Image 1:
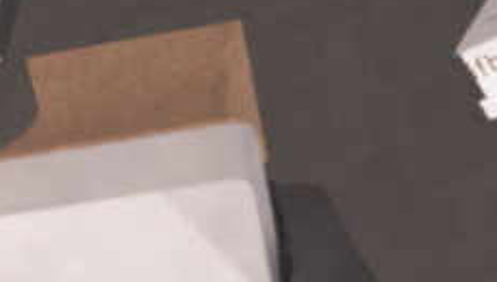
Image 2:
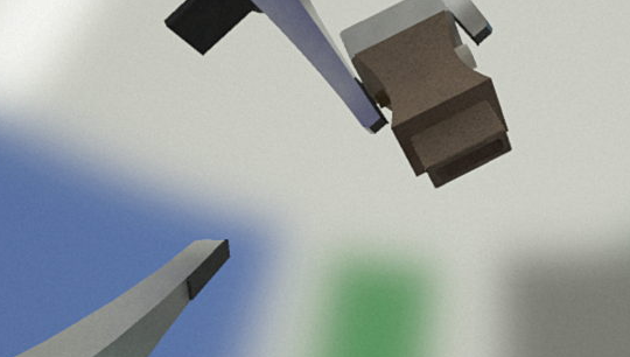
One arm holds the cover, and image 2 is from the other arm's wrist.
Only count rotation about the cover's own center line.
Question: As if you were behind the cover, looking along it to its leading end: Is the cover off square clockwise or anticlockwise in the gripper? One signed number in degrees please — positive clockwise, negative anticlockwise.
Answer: -14

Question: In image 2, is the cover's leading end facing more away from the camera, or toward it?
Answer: Toward

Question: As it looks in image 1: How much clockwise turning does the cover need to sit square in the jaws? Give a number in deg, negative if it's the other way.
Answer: 14
